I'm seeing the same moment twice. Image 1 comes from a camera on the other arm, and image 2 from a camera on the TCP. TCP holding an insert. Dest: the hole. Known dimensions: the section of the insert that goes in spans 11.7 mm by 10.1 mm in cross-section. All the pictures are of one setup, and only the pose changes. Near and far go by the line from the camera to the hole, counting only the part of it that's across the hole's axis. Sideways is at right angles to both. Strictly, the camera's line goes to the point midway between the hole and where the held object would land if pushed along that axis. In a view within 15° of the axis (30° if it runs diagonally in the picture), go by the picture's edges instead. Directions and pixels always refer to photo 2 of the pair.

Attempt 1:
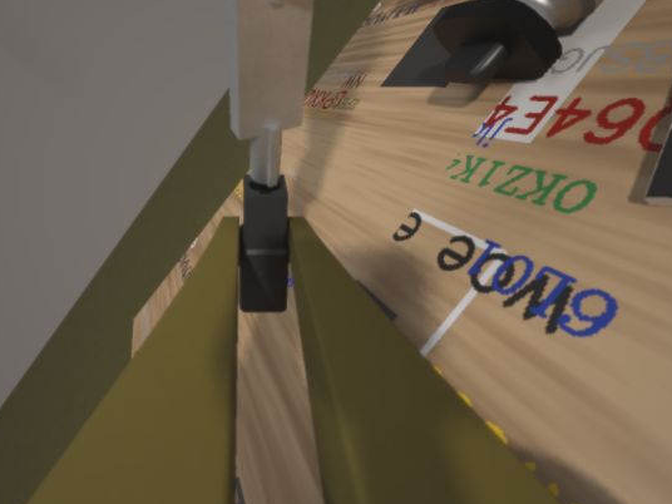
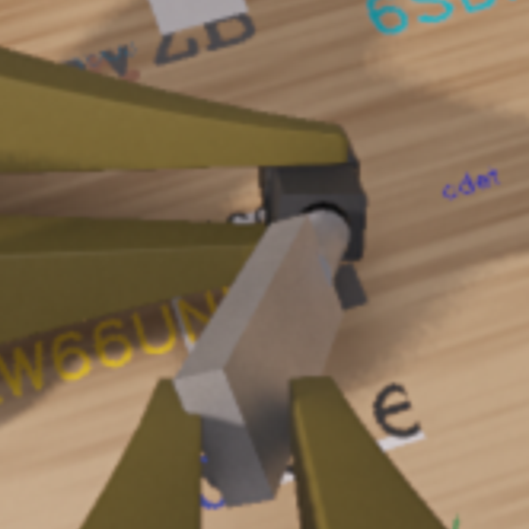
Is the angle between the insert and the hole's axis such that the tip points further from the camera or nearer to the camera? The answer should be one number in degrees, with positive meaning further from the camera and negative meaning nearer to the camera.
6
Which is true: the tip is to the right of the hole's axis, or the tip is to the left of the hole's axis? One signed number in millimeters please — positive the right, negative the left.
0
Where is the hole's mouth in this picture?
[322, 227]
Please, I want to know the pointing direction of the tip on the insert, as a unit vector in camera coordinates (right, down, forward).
[0.25, -0.42, 0.87]

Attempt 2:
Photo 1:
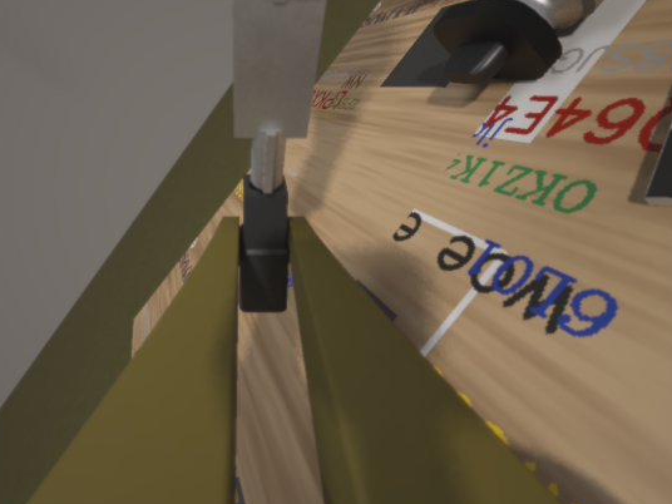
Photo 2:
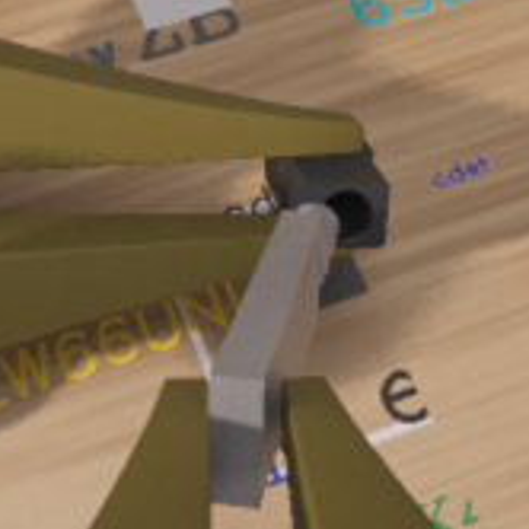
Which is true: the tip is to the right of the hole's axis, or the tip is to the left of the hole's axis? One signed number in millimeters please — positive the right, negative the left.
-7
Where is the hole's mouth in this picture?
[345, 216]
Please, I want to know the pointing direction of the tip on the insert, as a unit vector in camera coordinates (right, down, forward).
[0.21, -0.44, 0.87]

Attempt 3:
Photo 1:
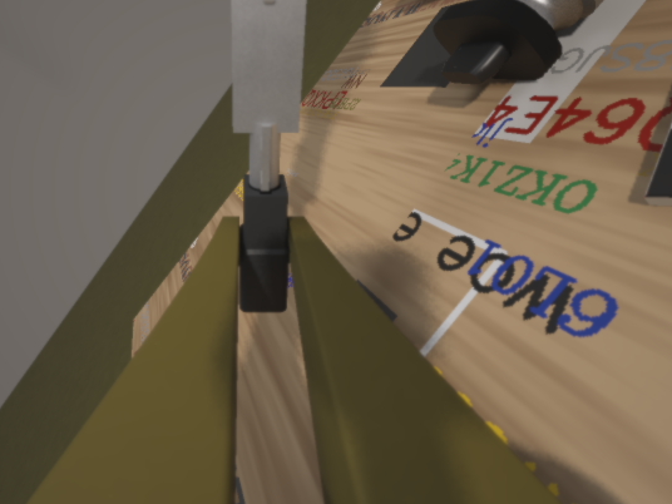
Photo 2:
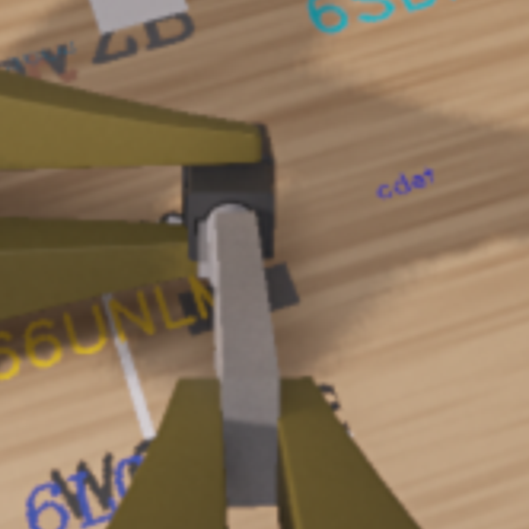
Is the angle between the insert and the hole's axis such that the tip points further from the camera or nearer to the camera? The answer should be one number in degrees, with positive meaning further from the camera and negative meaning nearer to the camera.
0
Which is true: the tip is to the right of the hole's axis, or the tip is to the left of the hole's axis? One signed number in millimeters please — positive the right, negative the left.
0
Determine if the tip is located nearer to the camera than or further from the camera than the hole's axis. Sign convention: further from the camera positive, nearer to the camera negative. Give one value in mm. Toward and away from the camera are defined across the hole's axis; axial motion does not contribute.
0
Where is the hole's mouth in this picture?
[231, 227]
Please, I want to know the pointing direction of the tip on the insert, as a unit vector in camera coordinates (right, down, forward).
[-0.02, -0.44, 0.90]

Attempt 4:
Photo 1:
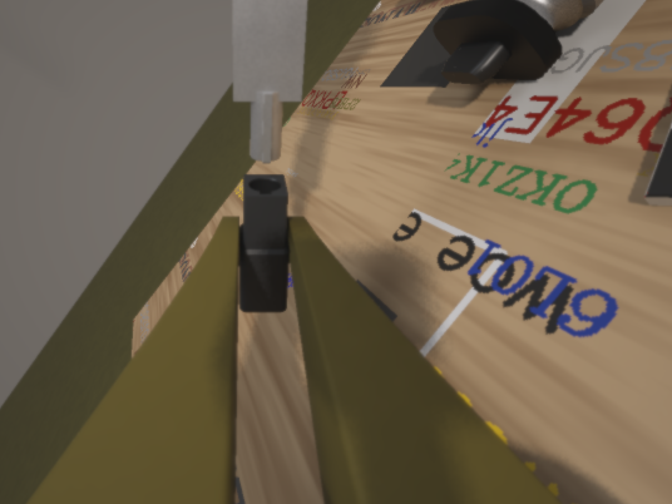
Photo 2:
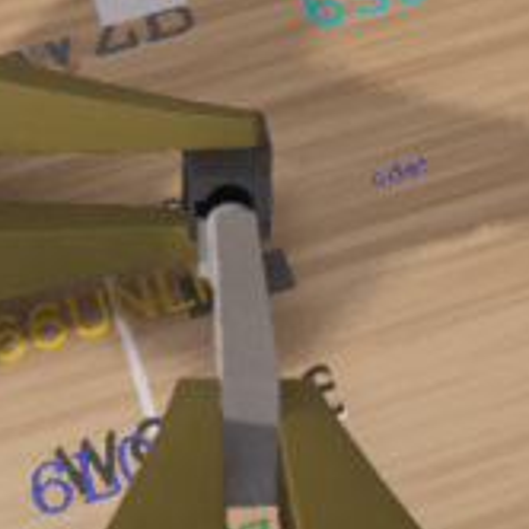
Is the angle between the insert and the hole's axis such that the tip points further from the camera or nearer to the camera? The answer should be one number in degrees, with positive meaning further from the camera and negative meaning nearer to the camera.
0
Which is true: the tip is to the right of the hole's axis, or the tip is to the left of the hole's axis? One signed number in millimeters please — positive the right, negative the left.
0
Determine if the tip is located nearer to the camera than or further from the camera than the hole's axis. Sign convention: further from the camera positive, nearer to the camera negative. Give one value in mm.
0
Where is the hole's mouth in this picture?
[229, 209]
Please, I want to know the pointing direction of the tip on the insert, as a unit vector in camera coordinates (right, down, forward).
[-0.02, -0.44, 0.90]

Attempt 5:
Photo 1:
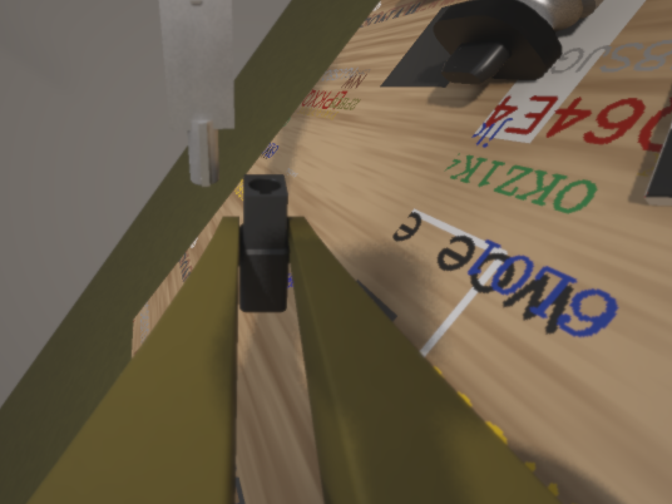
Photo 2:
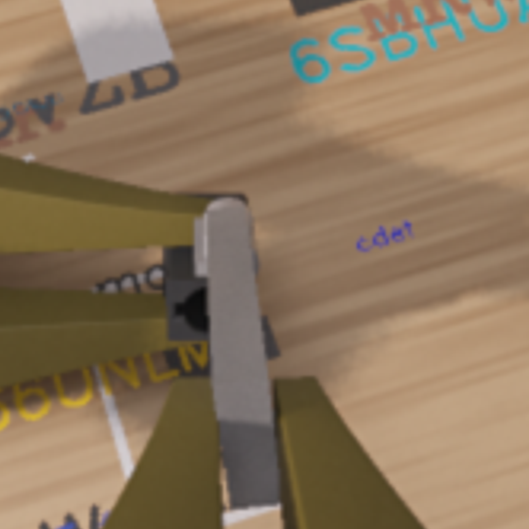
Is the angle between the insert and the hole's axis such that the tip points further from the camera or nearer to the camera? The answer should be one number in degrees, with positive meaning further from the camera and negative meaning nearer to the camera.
1
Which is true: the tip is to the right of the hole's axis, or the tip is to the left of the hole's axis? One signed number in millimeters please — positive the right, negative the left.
5
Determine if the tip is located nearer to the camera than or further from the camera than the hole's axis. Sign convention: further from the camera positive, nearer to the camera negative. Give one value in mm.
-20
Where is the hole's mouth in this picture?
[208, 311]
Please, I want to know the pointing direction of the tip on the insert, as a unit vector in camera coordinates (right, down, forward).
[-0.03, -0.46, 0.89]
